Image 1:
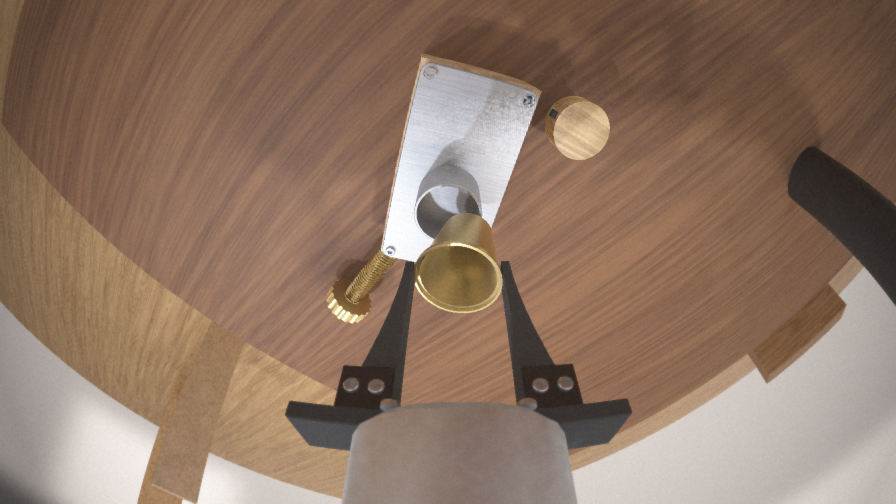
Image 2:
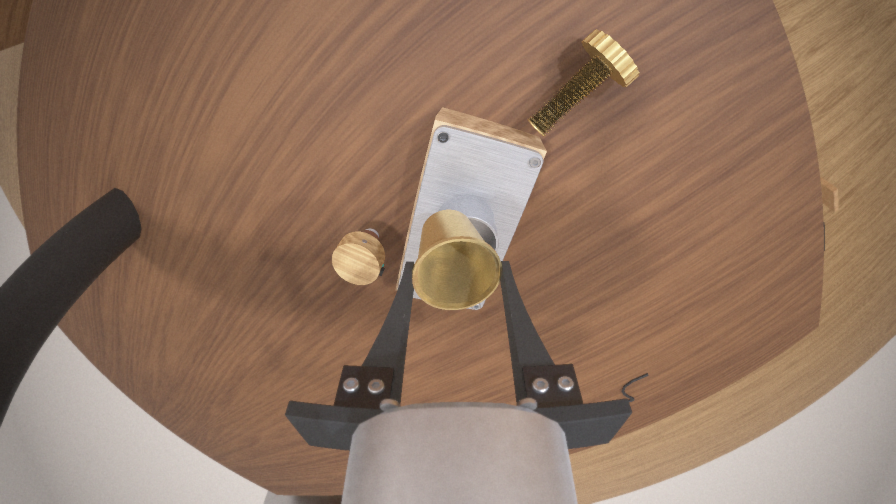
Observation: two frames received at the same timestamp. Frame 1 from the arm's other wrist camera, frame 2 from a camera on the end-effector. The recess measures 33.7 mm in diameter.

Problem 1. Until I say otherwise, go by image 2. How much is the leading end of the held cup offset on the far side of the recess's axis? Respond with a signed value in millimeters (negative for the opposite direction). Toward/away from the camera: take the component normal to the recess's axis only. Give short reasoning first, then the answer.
Image 2: leading end at (447, 232), recess at (466, 245)
Image 1: leading end at (467, 235), recess at (447, 215)
Let g be the gap along the axis, d the offset away from image 2's camera, and s the offset to the right in image 2
s ≈ -10.5 mm
In image 2 it looks -7.4 mm out along the axis: 0.56 g + 0.83 d + 0.04 s = -7.4
In image 1 it looks 10.1 mm out along the axis: 0.49 g - 0.87 d + 0.05 s = 10.1
Solving: g = 3.1 mm, d = -10.5 mm
Answer: -10.5

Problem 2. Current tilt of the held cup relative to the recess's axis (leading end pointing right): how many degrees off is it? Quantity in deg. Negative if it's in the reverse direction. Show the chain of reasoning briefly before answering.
Leading end at (447, 232)
30 mm back along its center line: (455, 265)
If it were straight, that would be at (445, 266)
The difference has a component of 9.5 px right
At about 2.15 px/mm, that's 9.5 / 2.15 = 4.4 mm
Its rear end leans asin(4.4 / 30) = 8° that way, so its leading end points left
Answer: -8
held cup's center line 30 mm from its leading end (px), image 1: (459, 269)
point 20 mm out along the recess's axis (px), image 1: (447, 235)
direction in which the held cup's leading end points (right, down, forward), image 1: [0.14, -0.58, 0.80]
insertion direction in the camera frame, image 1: [-0.01, -0.59, 0.81]
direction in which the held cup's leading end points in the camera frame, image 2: [-0.16, -0.58, 0.80]
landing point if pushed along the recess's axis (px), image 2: (447, 229)
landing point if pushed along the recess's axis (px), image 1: (467, 232)
